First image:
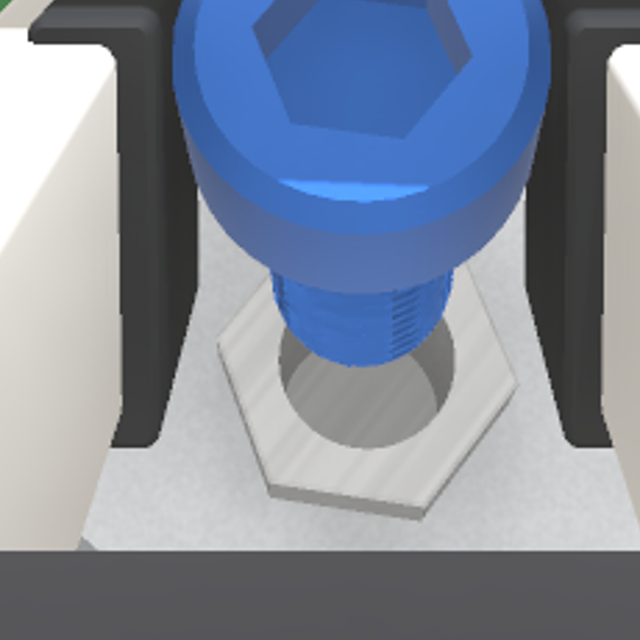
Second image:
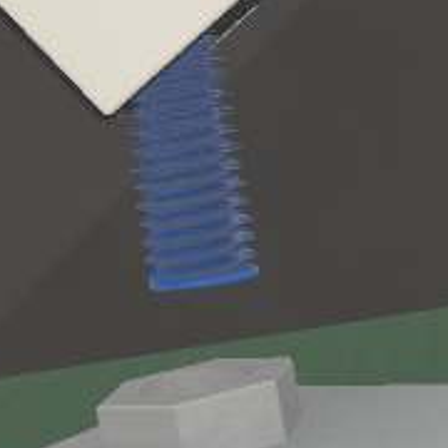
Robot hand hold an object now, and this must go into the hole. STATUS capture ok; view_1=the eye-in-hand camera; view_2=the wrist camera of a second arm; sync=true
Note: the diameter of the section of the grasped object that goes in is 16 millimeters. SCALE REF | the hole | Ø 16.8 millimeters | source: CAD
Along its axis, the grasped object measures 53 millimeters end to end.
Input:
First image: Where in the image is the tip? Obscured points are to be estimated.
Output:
[361, 282]
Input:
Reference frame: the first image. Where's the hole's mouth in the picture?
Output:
[367, 358]
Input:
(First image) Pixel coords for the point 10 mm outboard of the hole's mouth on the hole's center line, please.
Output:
[370, 334]
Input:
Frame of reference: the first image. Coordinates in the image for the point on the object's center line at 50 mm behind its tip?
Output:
[361, 61]
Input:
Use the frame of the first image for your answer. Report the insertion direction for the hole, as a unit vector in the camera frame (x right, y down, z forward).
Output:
[-0.03, 0.43, 0.90]
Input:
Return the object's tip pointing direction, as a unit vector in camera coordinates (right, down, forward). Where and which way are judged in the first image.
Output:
[0.00, 0.46, 0.89]
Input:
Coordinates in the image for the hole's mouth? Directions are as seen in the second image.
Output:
[196, 380]
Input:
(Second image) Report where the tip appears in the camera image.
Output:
[204, 281]
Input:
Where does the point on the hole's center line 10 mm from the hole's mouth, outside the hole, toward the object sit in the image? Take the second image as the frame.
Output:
[183, 313]
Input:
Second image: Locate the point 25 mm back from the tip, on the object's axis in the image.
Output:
[178, 105]
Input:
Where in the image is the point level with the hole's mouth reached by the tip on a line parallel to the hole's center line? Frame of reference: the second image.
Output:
[223, 374]
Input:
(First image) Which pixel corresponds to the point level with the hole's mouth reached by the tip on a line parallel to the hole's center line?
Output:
[357, 319]
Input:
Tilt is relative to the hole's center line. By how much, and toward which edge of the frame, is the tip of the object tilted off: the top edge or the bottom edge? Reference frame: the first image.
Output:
2° toward the bottom edge
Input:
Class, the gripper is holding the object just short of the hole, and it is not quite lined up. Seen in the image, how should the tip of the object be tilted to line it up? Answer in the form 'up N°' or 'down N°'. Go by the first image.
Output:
up 2°
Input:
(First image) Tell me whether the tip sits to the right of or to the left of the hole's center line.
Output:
Left
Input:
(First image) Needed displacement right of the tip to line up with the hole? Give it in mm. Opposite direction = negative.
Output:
0.9
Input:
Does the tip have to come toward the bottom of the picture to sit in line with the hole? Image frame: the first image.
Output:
Yes
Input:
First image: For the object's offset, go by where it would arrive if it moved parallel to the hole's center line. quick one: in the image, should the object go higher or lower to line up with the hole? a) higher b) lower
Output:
b
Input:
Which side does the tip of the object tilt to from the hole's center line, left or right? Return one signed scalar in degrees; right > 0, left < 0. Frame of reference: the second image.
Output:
-2
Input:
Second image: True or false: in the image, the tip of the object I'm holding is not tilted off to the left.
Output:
False
